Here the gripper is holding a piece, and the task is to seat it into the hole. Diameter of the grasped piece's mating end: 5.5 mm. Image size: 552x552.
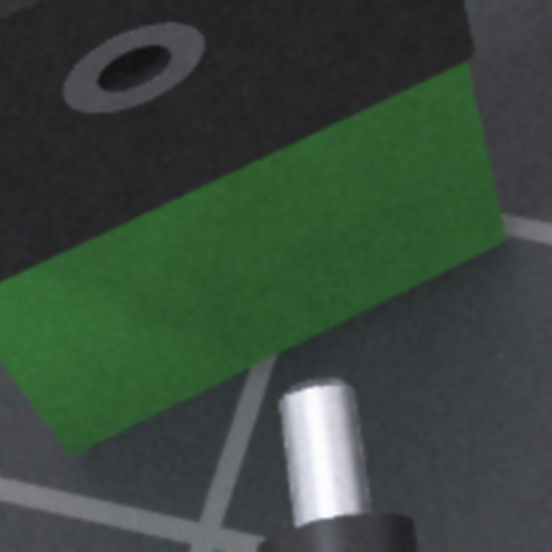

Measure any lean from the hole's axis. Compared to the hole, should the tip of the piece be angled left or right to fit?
Left.
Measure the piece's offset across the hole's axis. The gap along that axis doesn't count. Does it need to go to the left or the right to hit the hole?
left
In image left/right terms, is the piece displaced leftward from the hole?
No
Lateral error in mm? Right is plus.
2 mm
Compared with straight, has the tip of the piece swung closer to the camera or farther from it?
closer
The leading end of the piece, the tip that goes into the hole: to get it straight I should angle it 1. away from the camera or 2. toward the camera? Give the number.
1
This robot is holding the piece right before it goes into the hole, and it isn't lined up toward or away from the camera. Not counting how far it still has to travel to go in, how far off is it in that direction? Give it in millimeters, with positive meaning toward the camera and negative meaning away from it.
-2 mm
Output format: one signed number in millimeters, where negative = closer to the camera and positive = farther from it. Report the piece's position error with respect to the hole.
2
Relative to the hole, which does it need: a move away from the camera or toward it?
toward
